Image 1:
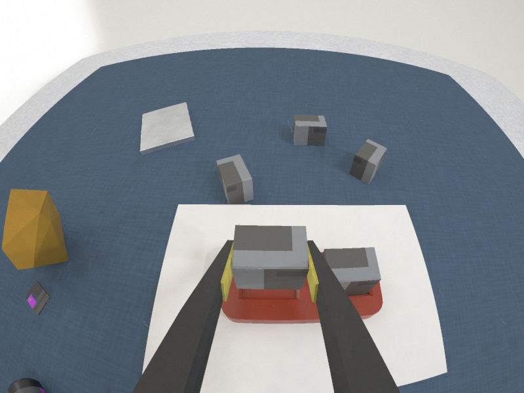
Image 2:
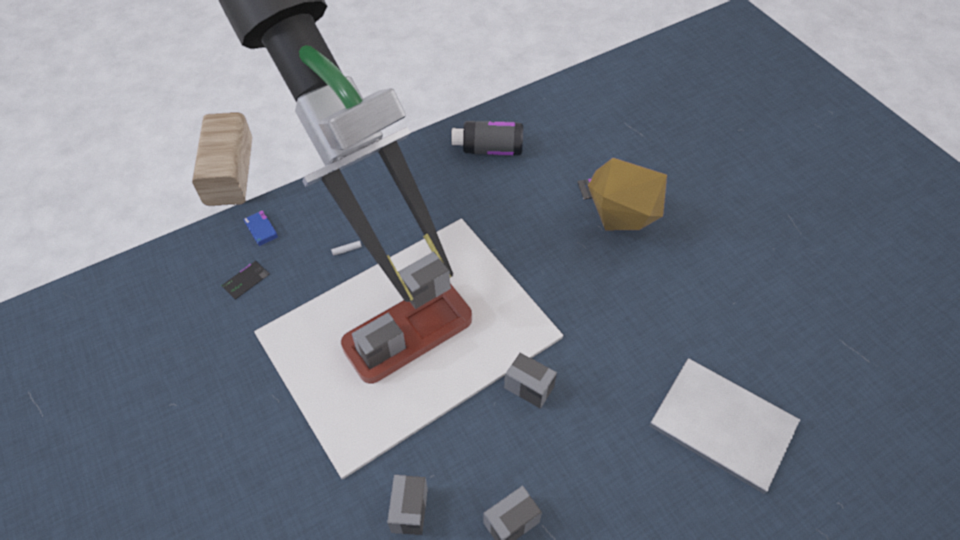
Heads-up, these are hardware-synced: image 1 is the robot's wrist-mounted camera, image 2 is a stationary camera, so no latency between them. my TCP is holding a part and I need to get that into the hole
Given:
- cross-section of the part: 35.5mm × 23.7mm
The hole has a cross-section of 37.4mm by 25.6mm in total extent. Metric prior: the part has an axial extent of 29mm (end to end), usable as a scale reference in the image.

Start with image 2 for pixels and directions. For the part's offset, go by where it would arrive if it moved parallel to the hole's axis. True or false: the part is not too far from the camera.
False

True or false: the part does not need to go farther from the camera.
True

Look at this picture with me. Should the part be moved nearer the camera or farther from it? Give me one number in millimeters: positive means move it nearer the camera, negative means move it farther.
+6.7 mm

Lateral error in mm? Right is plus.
-3.4 mm

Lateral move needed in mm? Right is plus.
3.4 mm
